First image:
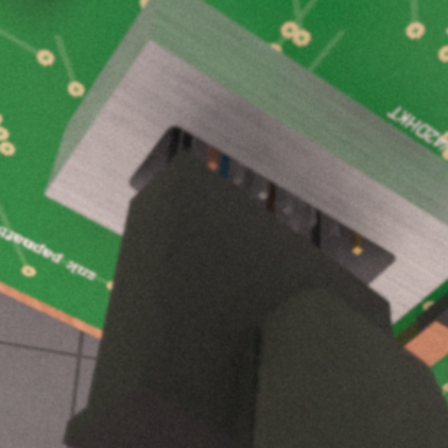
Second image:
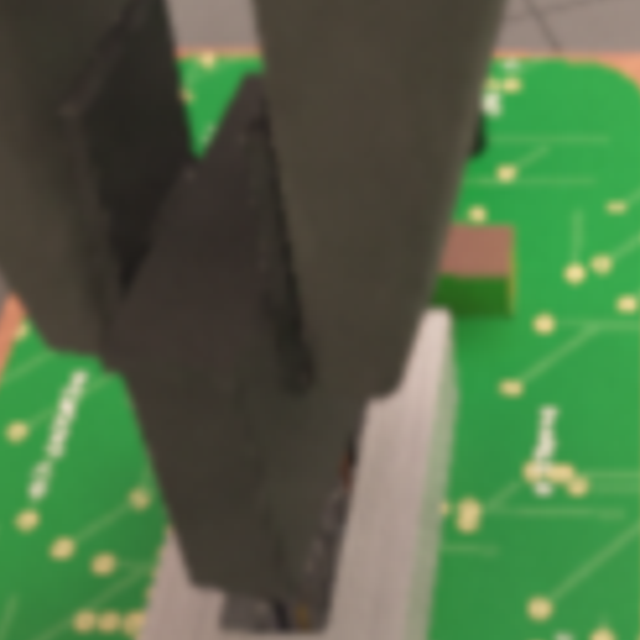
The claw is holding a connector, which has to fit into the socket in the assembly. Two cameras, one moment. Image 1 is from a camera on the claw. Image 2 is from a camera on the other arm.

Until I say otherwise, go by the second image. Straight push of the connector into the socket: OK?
No. Twist the connector 7° counterclockwise, as seen from its back end. Then push it straight in.
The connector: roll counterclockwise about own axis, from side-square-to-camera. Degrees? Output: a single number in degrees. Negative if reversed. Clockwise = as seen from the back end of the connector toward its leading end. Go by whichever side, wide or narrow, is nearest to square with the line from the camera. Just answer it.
-28
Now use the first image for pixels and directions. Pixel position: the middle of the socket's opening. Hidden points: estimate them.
(266, 221)
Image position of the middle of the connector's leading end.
(265, 254)
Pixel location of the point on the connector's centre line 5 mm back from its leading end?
(263, 290)
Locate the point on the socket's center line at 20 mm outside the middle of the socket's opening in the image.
(259, 373)
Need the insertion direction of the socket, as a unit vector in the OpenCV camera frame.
[0.06, -0.71, 0.70]
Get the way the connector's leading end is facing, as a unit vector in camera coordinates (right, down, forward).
[0.06, -0.71, 0.70]
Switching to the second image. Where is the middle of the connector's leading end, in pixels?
(294, 450)
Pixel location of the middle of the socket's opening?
(302, 485)
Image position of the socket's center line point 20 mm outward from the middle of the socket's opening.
(266, 324)
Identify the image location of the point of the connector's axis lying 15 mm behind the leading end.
(266, 327)
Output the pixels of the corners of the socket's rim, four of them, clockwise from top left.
(282, 357), (377, 360), (326, 636), (215, 632)
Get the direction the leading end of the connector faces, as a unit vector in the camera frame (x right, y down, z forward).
[0.03, 0.76, 0.65]
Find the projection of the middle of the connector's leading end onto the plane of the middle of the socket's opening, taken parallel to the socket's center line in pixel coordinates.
(302, 486)
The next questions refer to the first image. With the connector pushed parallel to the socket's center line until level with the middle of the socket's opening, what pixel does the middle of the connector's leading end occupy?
(266, 222)
